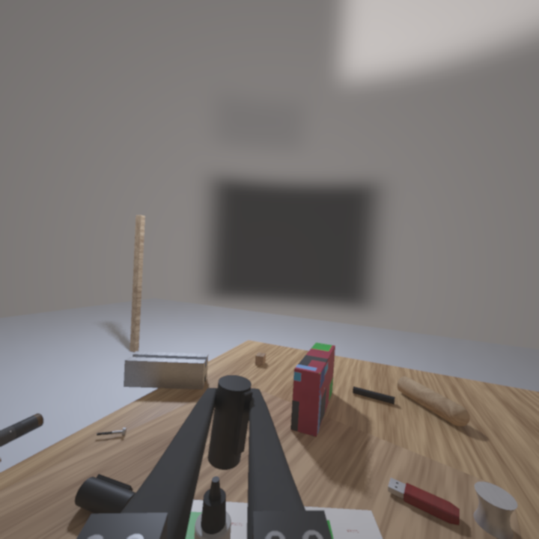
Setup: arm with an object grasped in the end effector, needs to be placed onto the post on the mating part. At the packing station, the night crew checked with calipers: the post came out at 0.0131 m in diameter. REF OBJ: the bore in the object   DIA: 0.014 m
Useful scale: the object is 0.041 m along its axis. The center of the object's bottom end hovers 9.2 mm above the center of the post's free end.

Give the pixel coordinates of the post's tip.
[215, 479]
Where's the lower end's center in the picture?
[224, 457]
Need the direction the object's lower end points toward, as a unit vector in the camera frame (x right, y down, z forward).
[-0.14, 0.99, 0.04]
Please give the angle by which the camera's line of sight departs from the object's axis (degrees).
53°
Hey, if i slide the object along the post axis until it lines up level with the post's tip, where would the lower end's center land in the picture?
[223, 474]
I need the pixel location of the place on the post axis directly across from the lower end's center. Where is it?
[216, 461]
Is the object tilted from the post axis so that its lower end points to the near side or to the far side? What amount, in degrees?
Far side, 1°
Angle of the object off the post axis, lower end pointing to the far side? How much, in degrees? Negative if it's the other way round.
1
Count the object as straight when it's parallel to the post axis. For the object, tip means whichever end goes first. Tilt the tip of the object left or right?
Right
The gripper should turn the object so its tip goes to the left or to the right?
So the tip goes to the right.
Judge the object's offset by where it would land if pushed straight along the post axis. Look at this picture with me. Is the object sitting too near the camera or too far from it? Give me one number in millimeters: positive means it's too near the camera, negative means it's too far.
-3 mm
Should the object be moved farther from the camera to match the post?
No
